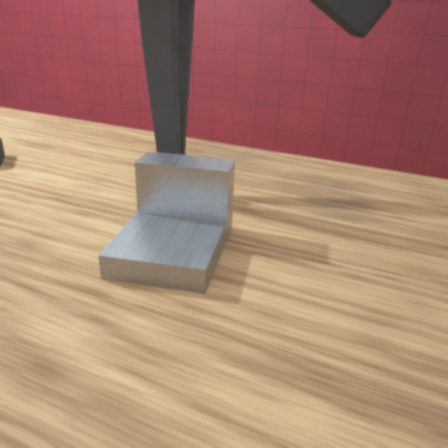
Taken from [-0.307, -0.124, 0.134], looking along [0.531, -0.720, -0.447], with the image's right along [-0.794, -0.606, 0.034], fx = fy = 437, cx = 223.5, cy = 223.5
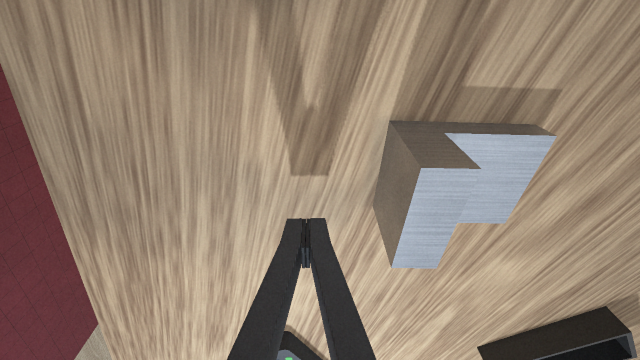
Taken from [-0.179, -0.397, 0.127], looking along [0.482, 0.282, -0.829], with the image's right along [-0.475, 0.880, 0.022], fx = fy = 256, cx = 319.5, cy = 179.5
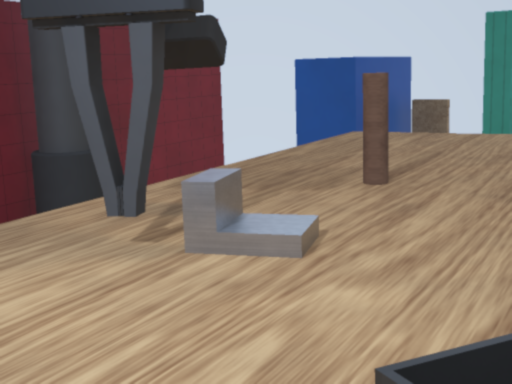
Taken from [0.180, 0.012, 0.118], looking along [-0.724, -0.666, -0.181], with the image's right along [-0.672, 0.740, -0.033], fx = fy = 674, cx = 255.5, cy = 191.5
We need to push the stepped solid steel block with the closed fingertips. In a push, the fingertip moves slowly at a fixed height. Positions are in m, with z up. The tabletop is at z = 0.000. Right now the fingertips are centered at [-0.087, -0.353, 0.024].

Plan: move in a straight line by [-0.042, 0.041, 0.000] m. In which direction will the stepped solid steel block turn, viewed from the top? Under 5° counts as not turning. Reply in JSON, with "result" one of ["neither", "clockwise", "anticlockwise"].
{"result": "neither"}

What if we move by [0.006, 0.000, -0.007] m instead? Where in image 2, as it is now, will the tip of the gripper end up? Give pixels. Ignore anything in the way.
[301, 226]

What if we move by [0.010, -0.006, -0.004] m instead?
[289, 232]
